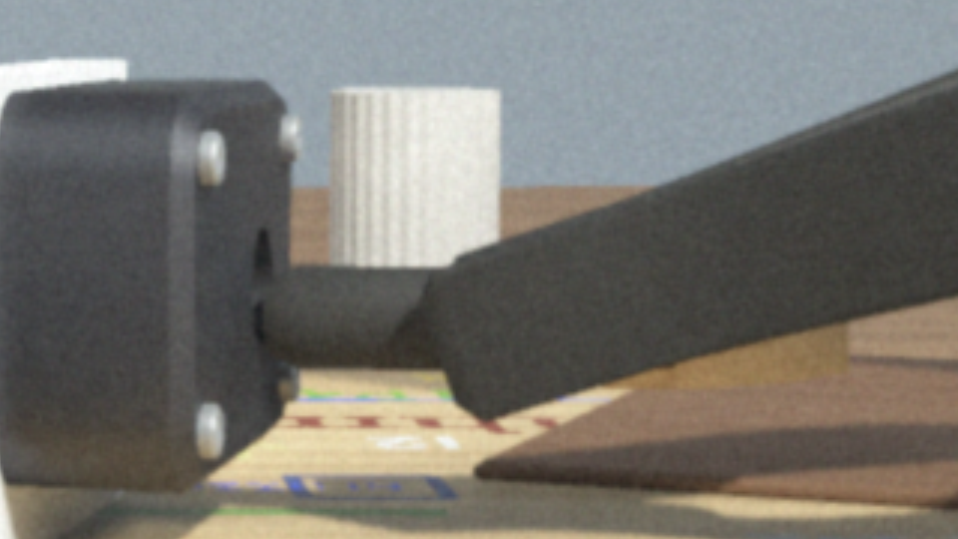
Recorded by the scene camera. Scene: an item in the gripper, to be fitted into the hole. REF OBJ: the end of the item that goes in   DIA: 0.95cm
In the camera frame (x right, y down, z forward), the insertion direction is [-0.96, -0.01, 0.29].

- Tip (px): [269, 317]
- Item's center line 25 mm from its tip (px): [548, 319]
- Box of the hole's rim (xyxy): [251, 226, 272, 345]
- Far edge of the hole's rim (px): [272, 286]
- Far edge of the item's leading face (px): [274, 317]
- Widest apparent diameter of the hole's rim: 119 px
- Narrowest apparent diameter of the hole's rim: 21 px
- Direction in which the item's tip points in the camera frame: [-0.96, 0.01, 0.27]
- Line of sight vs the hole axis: 79.9°
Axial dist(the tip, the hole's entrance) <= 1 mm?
Yes
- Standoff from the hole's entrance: 0.3 mm
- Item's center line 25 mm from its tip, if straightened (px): [547, 325]
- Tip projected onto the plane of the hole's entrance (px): [266, 316]
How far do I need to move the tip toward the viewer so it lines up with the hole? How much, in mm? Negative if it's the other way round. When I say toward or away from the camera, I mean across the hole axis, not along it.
+2.6
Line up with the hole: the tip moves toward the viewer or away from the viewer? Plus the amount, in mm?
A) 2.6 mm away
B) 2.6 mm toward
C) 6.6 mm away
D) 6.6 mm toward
B
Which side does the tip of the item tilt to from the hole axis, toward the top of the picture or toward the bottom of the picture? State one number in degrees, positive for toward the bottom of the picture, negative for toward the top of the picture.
+1.0
